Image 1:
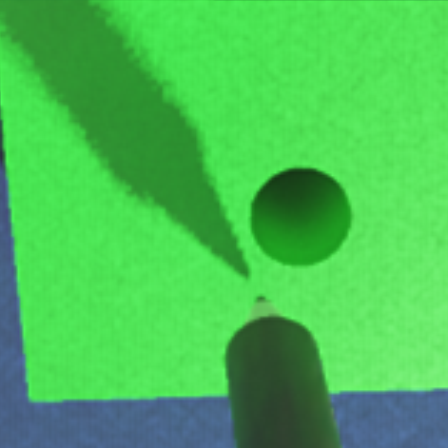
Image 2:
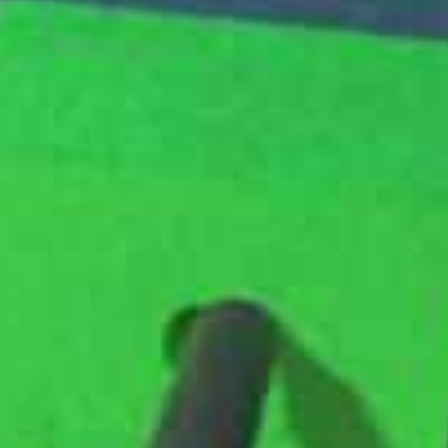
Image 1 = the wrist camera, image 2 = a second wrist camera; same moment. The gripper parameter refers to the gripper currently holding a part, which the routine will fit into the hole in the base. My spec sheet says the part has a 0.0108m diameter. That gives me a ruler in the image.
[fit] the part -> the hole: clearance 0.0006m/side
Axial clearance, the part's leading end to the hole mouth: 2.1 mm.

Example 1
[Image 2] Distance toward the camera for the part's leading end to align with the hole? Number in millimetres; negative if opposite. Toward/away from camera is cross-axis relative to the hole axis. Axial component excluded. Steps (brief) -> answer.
Image 2: leading end at [247, 295], hole at [205, 345]
Image 1: leading end at [260, 299], hole at [300, 217]
Let g be the gap along the axis, d the offset away from image 2's camera, and s the offset to the right in image 2
s ≈ 3.4 mm
In image 2 it looks -7.6 mm out along the axis: 0.48 g + 0.88 d - 0.02 s = -7.6
In image 1 it looks 7.6 mm out along the axis: 0.36 g - 0.84 d - 0.4 s = 7.6
Solving: g = 2.2 mm, d = -9.7 mm
=> -9.7
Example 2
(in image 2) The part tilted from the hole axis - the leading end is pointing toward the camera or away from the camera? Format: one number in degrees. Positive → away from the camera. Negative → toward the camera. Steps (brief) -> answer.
If it were straight, the part would be seen about 26° from end-on
It's seen about 22° from end-on
Its back end leans 26 - 22 = 4° toward the camera, so its leading end points away from the camera
=> 4
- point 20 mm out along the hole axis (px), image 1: [320, 284]
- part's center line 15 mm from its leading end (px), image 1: [272, 362]
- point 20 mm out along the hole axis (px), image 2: [183, 422]
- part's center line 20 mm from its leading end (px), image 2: [229, 358]
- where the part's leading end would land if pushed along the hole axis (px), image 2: [249, 287]
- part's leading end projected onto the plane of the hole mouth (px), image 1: [259, 292]
